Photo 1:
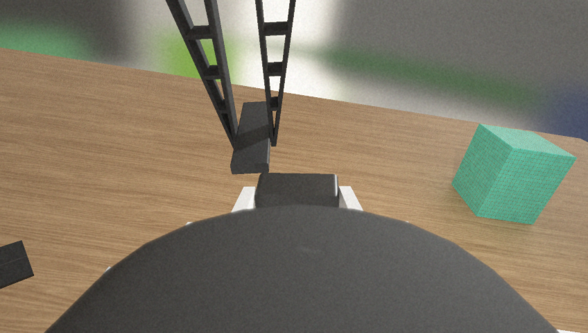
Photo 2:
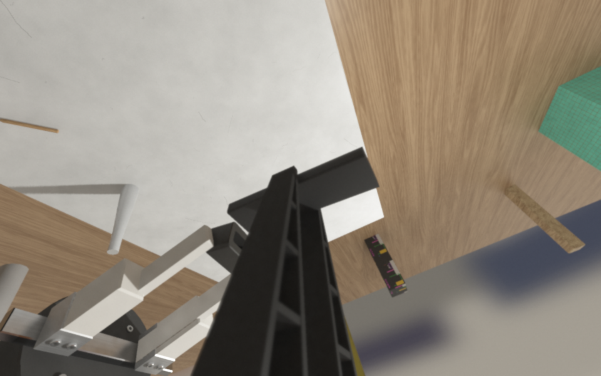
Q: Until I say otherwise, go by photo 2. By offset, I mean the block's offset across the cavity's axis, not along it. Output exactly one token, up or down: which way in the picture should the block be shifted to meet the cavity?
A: down
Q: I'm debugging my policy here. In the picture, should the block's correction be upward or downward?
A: Downward
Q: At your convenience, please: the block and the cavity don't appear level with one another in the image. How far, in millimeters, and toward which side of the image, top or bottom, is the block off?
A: Toward the top, 14.9 mm
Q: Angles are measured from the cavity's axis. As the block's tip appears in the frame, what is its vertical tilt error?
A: Tip tilted down
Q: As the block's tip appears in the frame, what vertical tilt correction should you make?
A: Tip tilted up
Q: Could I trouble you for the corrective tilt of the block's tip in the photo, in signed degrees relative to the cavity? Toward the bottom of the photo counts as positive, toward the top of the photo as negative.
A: -4°
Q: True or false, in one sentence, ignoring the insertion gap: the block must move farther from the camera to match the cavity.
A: True, it must move farther from the camera.
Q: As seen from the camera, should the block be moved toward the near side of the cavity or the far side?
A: far
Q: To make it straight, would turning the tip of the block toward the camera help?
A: Yes
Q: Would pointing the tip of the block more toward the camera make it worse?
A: No
